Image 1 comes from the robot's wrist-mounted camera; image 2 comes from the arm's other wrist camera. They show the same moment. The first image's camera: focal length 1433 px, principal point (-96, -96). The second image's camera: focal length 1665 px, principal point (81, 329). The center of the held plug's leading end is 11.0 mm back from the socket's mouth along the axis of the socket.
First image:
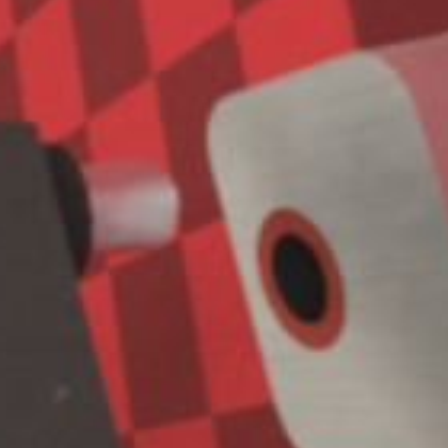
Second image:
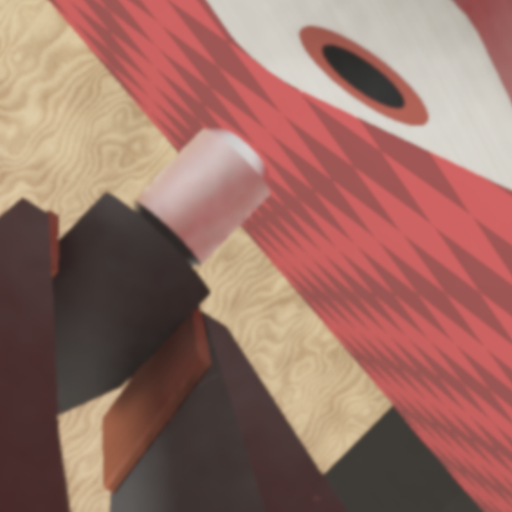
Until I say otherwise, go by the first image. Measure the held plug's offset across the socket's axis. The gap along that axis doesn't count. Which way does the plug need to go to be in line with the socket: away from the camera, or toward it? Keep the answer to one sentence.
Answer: It needs to go toward the camera.

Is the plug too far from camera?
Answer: Yes

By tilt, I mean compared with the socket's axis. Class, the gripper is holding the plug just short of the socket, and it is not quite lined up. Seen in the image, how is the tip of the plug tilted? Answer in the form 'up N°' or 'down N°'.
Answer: down 6°

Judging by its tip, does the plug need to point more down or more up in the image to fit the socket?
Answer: up

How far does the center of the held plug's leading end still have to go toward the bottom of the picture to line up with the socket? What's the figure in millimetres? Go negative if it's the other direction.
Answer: 11.7

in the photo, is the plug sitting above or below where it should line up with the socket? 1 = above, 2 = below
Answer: 1

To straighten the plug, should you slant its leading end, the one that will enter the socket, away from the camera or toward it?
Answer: toward

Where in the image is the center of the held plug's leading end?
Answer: (162, 203)

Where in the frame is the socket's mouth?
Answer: (299, 278)

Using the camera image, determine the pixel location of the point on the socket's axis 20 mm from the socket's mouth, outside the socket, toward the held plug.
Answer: (148, 317)

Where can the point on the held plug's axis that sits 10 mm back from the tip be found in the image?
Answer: (87, 210)

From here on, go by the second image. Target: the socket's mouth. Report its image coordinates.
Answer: (363, 76)

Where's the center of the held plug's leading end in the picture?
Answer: (245, 152)

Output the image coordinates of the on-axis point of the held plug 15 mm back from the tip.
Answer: (151, 250)

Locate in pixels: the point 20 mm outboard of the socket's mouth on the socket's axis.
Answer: (247, 229)

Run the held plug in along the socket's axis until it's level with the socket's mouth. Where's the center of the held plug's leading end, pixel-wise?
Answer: (304, 74)

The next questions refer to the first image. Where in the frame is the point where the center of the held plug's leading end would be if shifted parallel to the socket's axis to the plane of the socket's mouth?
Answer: (240, 185)

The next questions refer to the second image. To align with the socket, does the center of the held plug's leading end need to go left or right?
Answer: right

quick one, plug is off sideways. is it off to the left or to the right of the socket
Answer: to the left
